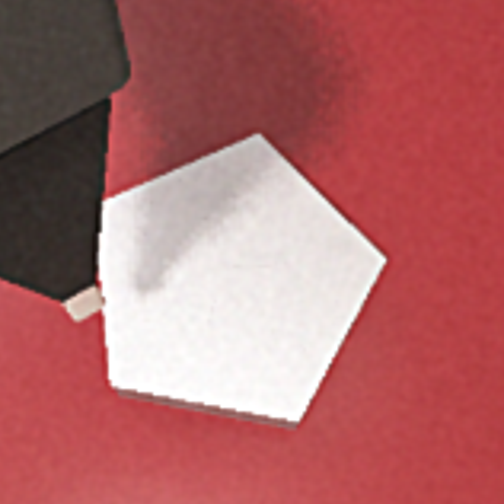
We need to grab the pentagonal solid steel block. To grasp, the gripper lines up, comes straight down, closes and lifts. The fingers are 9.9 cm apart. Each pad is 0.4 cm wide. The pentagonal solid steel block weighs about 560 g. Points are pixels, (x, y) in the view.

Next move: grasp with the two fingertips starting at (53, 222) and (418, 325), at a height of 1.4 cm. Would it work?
Yes
